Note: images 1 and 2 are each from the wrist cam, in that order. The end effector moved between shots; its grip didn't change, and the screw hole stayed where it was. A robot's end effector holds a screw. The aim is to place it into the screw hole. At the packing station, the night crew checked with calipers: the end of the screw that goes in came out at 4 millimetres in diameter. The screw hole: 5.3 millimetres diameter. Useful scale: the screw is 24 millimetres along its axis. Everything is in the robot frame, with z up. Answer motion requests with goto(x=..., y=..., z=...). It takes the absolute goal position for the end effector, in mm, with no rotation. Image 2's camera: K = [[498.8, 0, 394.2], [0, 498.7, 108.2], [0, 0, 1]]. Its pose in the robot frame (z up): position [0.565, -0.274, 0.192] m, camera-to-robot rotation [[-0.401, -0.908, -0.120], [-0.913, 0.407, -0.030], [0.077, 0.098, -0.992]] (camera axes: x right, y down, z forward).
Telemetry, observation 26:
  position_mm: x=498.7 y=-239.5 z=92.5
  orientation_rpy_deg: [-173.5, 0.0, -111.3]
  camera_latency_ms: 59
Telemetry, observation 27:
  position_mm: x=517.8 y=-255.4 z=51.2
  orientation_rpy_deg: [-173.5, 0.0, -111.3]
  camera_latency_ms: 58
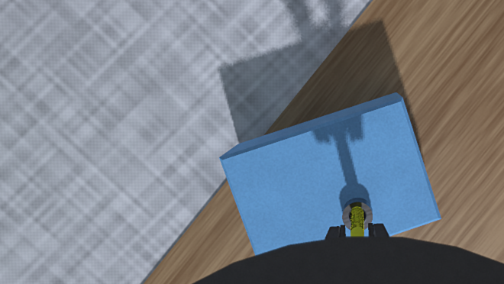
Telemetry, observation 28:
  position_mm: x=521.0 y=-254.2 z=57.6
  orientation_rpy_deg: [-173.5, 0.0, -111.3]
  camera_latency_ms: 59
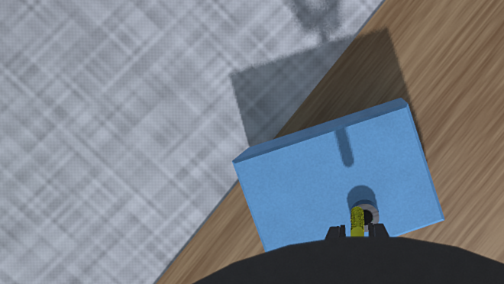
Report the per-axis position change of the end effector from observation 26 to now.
x=22.3 y=-14.7 z=-34.9
